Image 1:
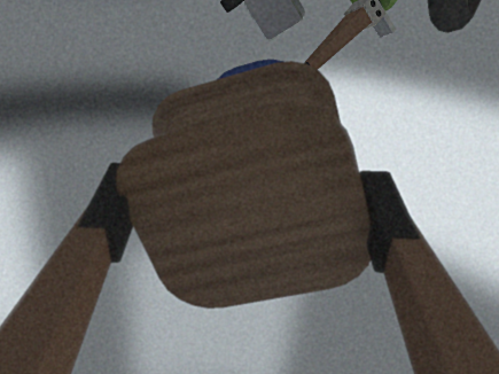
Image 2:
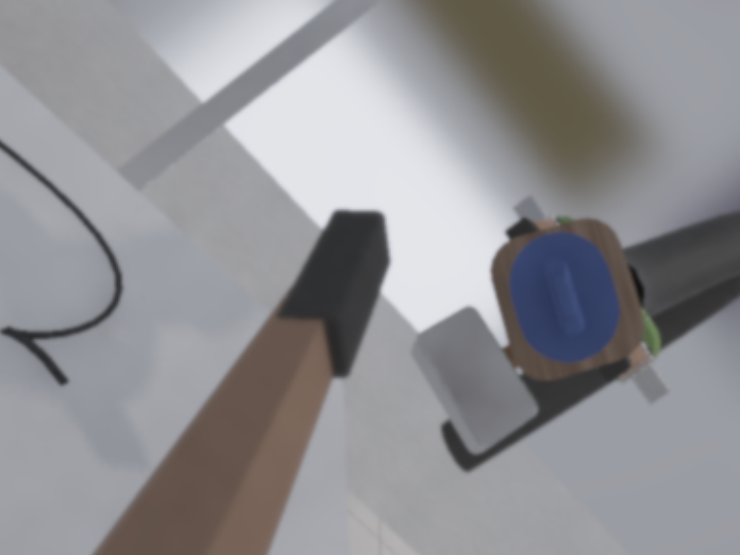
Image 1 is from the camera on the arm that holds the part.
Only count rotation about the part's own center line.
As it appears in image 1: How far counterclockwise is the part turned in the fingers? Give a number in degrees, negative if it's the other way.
18.3

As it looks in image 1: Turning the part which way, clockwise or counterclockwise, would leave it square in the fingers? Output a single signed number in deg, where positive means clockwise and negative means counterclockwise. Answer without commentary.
18.3

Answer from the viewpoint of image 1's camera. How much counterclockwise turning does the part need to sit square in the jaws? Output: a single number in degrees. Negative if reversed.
-18.3

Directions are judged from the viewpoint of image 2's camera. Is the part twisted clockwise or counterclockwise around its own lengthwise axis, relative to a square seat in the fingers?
clockwise
